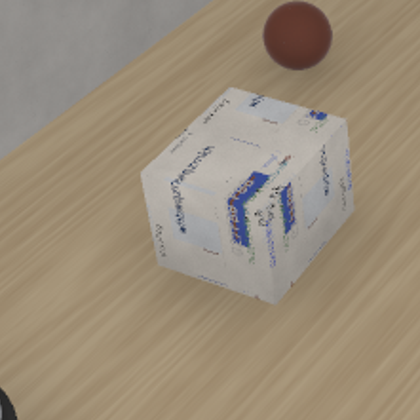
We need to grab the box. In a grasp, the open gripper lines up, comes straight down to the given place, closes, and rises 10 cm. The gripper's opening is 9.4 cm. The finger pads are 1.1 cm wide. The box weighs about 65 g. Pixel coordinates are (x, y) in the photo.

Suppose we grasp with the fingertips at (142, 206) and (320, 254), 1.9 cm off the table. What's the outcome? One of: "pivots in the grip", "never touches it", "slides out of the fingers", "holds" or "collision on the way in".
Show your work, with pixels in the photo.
Way in: clear.
The fingers overlap it by 3.6 cm from their tips.
Width at the pads: 6.4 cm
Once gripped, the pads press on it about 5° from head-on.
Weight: about 65 g
Center of mass: (252, 192), 1.9 cm horizontally from the middle of where it's gripped
The pads can hold that.
Answer: holds
